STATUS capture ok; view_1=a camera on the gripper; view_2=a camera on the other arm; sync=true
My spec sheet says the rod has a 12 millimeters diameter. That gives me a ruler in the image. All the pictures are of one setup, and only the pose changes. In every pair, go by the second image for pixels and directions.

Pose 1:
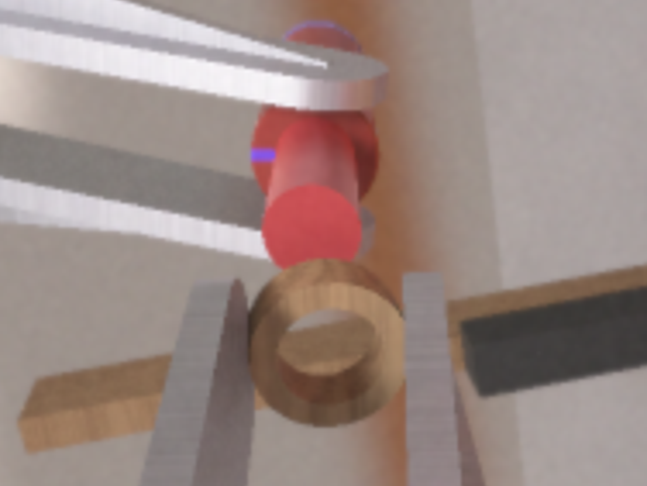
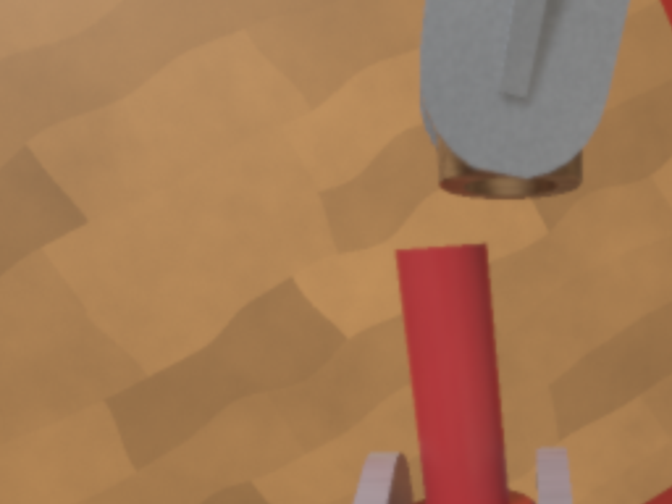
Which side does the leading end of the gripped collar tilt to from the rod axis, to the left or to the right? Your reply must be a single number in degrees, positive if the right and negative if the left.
-3
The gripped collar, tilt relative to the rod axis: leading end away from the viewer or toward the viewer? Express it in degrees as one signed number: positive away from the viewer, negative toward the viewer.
-7
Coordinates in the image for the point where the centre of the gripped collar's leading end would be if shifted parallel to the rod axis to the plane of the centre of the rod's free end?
(515, 241)
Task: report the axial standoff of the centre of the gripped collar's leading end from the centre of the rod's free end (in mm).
6.7

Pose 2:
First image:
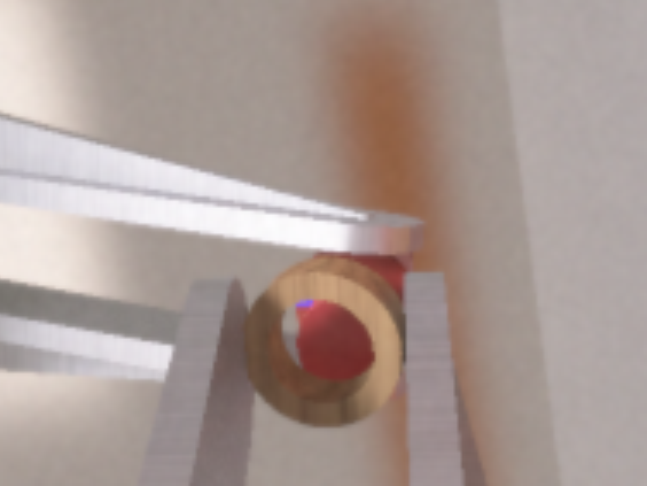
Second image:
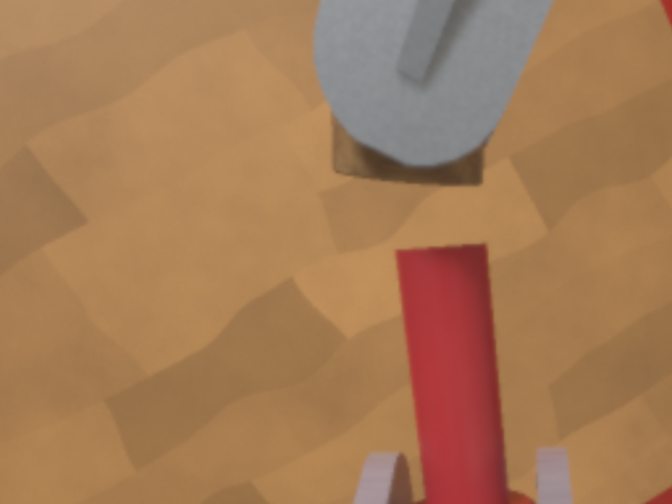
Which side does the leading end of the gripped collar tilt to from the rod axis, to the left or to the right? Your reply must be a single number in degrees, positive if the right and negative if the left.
-8
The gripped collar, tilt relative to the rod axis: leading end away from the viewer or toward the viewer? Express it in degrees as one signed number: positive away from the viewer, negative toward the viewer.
8
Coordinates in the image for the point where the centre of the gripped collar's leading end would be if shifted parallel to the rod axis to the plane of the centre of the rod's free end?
(416, 248)
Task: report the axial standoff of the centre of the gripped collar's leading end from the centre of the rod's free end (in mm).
8.4

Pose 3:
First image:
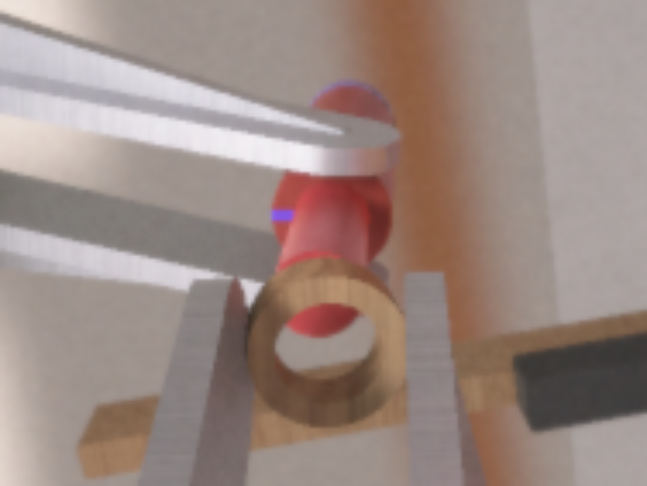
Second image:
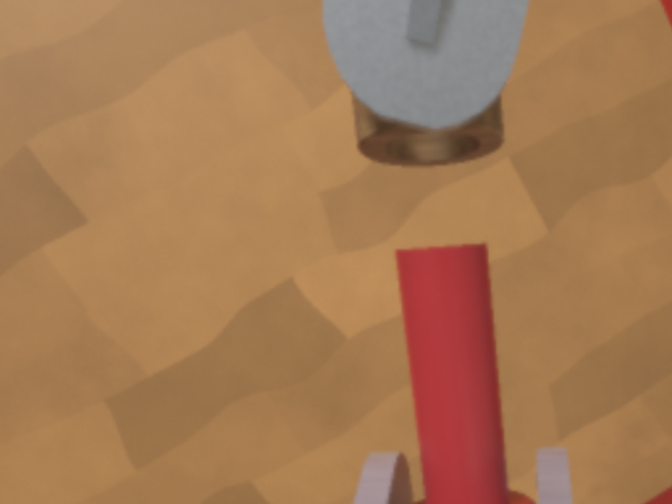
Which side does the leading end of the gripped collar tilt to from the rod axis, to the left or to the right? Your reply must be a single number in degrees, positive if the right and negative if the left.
0
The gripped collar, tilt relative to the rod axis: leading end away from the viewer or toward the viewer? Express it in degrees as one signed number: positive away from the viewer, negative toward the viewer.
-9
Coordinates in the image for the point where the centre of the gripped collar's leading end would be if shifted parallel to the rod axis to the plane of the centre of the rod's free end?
(442, 246)
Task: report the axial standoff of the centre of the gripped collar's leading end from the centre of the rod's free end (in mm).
12.0

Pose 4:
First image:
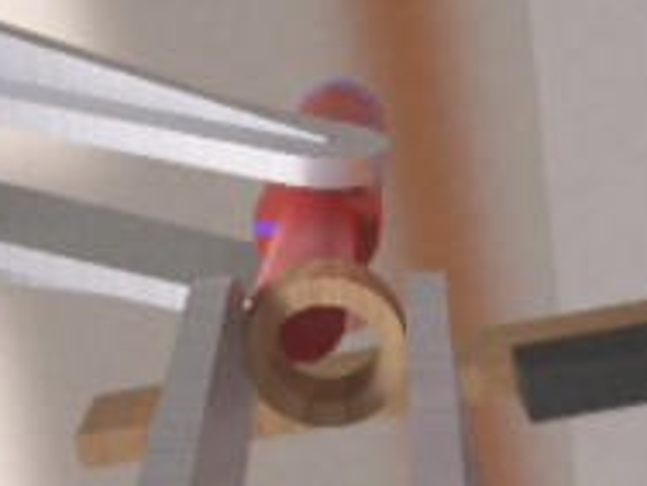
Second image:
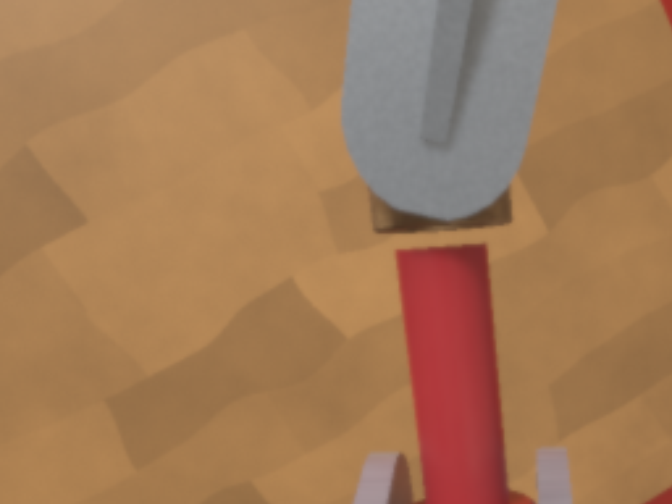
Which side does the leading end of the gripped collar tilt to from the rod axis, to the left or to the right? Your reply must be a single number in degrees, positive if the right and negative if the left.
0
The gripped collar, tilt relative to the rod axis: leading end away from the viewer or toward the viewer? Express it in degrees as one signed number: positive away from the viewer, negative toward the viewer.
-1
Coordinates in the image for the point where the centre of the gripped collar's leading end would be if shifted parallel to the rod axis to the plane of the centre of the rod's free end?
(445, 246)
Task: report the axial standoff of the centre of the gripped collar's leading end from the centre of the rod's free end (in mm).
2.3

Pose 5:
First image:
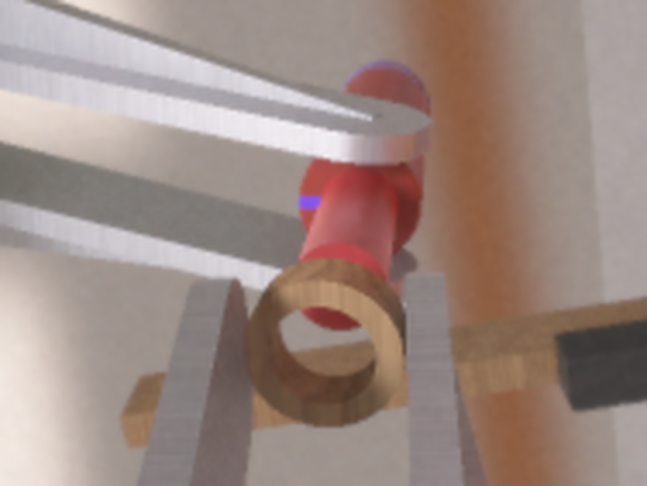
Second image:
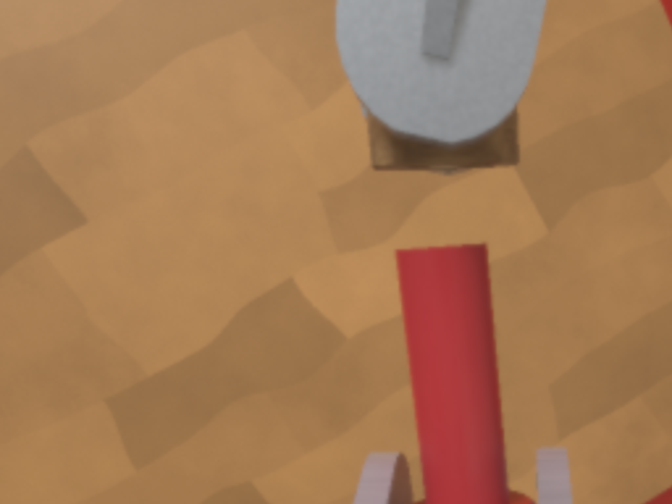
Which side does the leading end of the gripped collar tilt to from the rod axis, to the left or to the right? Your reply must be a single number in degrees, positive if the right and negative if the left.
-2
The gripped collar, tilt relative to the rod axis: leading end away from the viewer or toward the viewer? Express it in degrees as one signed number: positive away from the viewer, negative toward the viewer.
3
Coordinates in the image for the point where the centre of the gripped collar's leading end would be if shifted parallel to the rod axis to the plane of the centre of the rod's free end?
(454, 245)
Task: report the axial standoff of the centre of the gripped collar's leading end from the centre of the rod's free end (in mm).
9.4
